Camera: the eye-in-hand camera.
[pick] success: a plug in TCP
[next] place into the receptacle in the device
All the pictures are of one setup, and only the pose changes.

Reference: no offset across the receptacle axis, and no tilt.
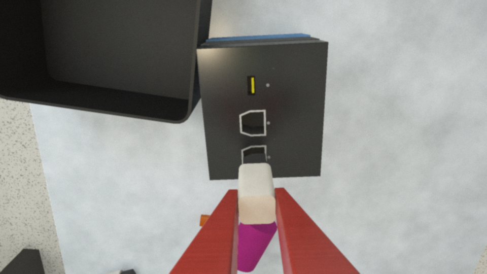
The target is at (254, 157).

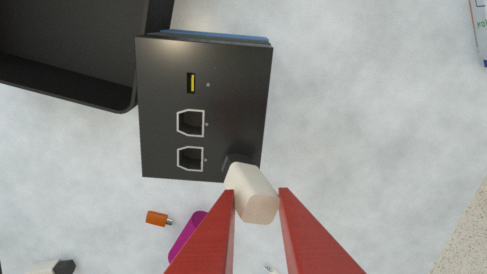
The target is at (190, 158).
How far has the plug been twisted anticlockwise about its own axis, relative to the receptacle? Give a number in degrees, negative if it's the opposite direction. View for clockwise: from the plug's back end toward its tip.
-16.5

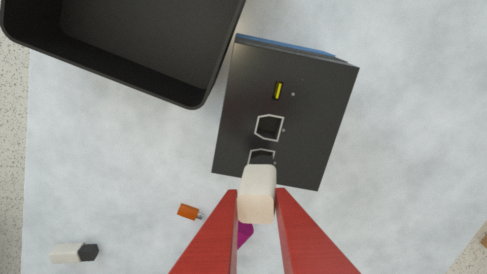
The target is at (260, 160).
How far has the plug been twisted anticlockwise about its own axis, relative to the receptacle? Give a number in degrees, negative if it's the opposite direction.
13.8
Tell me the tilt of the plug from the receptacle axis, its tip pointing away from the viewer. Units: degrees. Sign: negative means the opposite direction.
2.5
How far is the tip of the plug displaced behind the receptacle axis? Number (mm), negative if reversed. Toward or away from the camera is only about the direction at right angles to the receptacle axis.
-2
